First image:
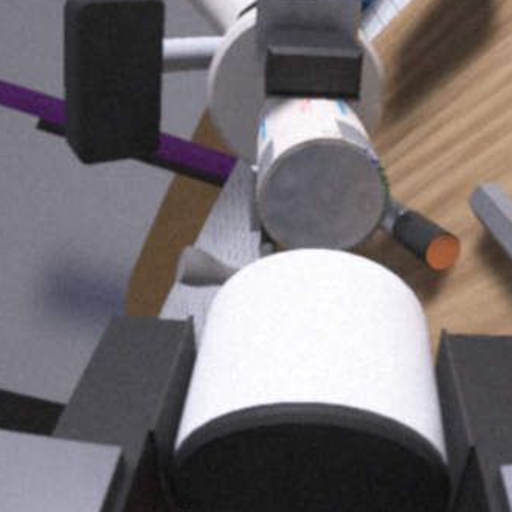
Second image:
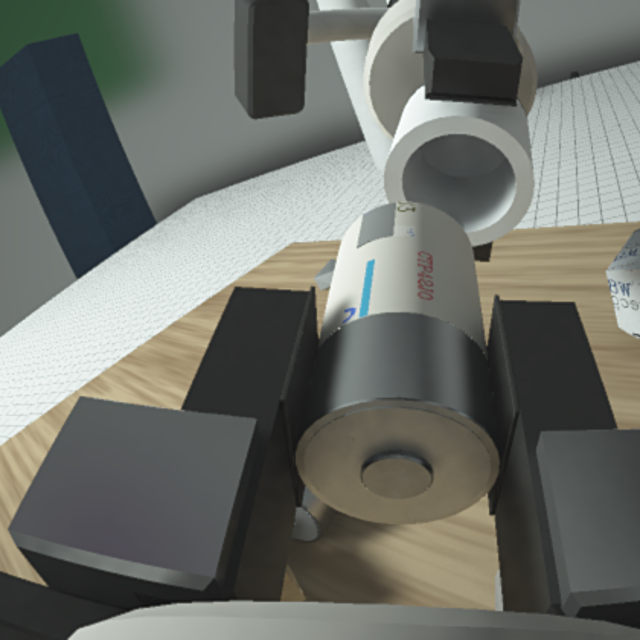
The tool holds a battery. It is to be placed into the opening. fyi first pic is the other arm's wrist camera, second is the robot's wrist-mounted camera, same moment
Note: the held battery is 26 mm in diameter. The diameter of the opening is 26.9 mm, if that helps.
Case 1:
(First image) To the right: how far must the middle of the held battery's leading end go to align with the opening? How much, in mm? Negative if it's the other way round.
-0.1
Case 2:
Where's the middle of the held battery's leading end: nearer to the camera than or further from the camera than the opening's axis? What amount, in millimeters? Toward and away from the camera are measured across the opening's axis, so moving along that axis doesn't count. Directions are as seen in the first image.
8.4 mm nearer
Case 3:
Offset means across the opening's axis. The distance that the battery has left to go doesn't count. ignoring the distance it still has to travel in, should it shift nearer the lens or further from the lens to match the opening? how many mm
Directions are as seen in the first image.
further from the lens, 8.4 mm
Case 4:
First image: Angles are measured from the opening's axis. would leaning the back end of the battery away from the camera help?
no
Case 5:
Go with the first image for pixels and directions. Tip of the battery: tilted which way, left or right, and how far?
7° to the right
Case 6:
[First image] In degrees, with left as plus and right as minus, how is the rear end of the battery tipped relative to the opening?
+7°
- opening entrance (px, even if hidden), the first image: (316, 341)
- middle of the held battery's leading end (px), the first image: (324, 200)
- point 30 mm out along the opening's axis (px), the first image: (321, 238)
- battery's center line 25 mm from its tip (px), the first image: (314, 156)
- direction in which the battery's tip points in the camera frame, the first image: [0.11, 0.51, -0.85]
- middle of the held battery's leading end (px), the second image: (406, 261)
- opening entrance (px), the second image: (458, 185)
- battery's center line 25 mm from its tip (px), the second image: (402, 345)
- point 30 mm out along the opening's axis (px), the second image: (449, 264)
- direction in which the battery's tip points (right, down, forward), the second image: [0.01, -0.49, 0.87]
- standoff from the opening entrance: 30.6 mm
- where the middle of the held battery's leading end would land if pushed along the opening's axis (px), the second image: (423, 181)
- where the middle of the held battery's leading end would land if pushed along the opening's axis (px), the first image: (319, 301)
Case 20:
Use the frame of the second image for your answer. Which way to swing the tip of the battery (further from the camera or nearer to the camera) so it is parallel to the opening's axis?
nearer
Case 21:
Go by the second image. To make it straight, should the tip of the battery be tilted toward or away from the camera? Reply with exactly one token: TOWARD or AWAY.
TOWARD
